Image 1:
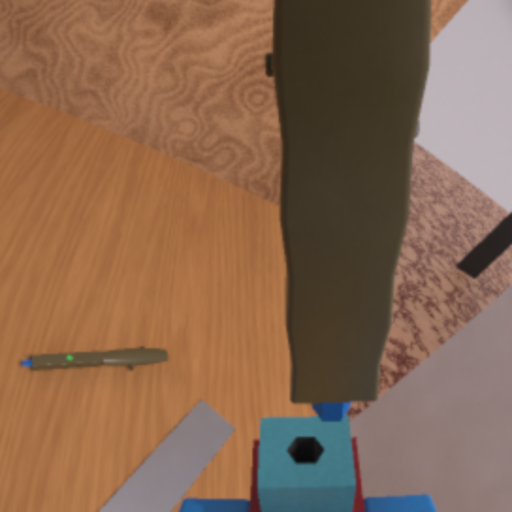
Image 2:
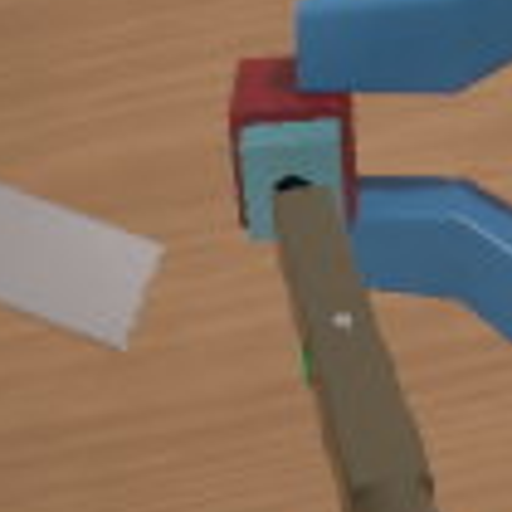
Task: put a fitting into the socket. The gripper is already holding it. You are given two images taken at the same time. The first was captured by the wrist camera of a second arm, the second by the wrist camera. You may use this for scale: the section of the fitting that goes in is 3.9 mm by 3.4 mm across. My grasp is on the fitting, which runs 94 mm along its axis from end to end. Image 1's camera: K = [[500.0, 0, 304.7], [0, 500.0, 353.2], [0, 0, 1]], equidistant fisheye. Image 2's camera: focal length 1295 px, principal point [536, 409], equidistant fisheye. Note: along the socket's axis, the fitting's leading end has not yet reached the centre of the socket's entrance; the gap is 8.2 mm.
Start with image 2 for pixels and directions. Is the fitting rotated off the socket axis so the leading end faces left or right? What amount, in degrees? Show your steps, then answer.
Leading end at [298, 204]
30 mm back along its center line: [347, 370]
If it were straight, that would be at [291, 374]
The difference has a component of 55.5 px right
At about 13.15 px/mm, that's 55.5 / 13.15 = 4.2 mm
Its tail end leans asin(4.2 / 30) = 8° that way, so its leading end points left
So: 8° left
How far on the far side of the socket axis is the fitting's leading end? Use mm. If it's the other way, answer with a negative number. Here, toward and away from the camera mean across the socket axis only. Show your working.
Image 2: leading end at [298, 204], socket at [293, 193]
Image 1: leading end at [331, 407], socket at [305, 450]
Let g be the gap along the axis, d the offset away from image 2's camera, and s the offset to the right in image 2
s ≈ 0.5 mm
In image 2 it looks 1.0 mm out along the axis: 0.42 g + 0.91 d = 1.0
In image 1 it looks 4.2 mm out along the axis: 0.59 g + 0.09 d - 0.8 s = 4.2
Solving: g = 8.2 mm, d = -2.7 mm
So: -2.7
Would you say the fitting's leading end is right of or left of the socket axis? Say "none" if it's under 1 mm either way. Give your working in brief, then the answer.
Leading end at [298, 204], socket at [293, 193]
Gap along the axis ≈ 8.2 mm
Pushed straight in, it lands at [299, 169]
Its miss has a component of 5.1 px right
Scale that way ≈ 9.81 px/mm
Offset = 5.1 / 9.81 = 0.5 mm
So: none
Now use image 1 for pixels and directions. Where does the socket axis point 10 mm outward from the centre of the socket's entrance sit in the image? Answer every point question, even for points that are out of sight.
[304, 390]
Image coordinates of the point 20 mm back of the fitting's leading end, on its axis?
[339, 250]
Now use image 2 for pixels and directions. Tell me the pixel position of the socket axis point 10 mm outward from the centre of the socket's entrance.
[290, 237]
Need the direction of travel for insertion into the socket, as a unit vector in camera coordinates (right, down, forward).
[-0.14, -0.56, 0.81]
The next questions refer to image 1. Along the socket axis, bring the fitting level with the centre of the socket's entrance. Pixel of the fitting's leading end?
[328, 455]
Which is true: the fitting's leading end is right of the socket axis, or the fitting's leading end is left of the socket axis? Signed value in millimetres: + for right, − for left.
2.6
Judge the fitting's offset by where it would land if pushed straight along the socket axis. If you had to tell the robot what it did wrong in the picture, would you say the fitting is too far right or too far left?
I'd say it's too far right.
